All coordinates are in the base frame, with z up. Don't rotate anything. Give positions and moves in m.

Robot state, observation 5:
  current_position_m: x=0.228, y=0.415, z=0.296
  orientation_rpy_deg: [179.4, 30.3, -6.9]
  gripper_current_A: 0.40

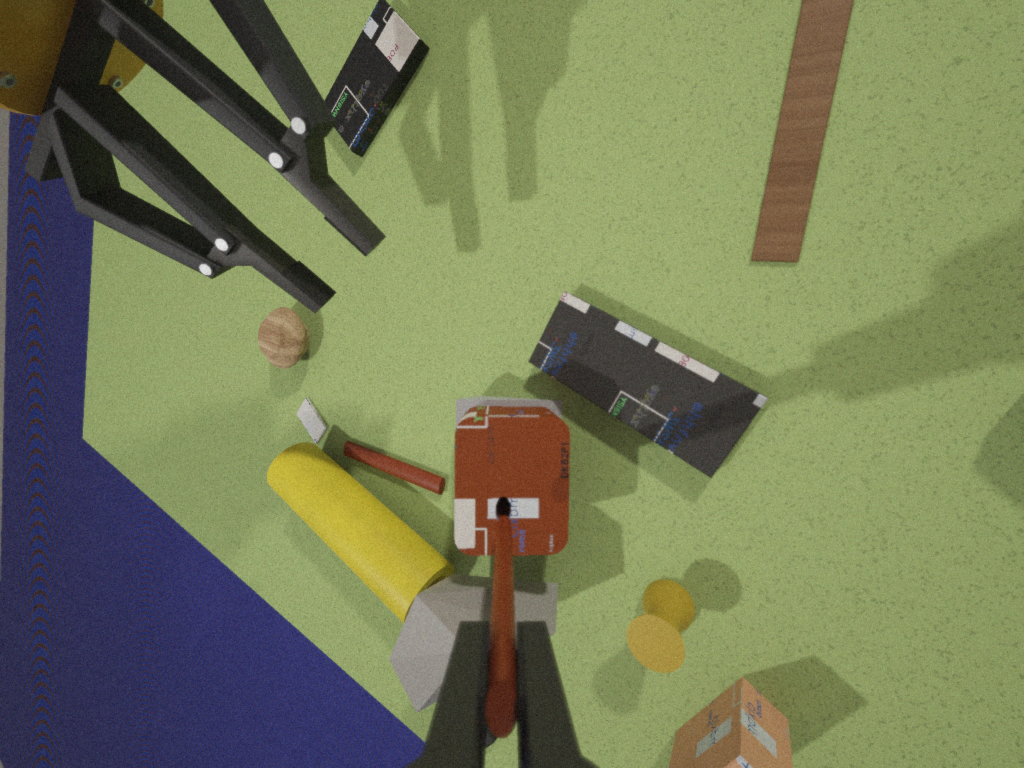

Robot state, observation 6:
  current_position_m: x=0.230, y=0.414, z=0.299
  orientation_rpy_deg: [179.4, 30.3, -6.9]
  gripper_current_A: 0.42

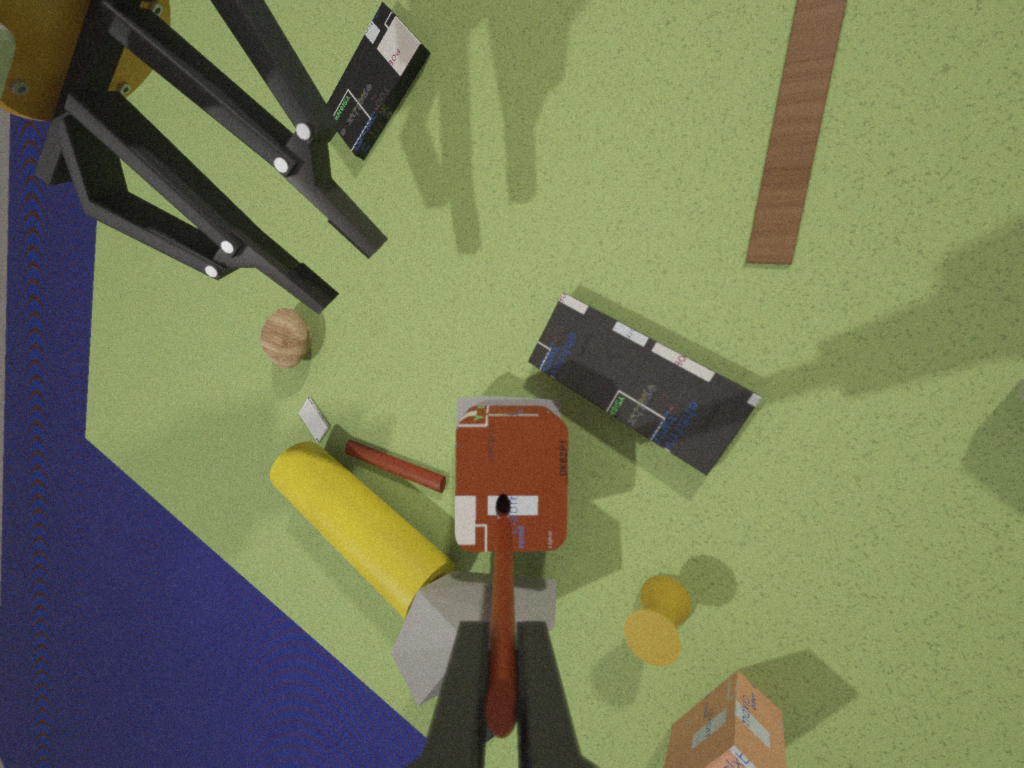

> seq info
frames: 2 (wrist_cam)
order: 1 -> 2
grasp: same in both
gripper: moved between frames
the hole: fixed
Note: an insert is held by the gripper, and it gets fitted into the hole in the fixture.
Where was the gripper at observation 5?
x=0.228, y=0.415, z=0.296

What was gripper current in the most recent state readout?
0.42 A

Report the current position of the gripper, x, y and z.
x=0.230, y=0.414, z=0.299

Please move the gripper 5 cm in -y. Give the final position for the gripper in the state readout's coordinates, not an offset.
x=0.230, y=0.364, z=0.299
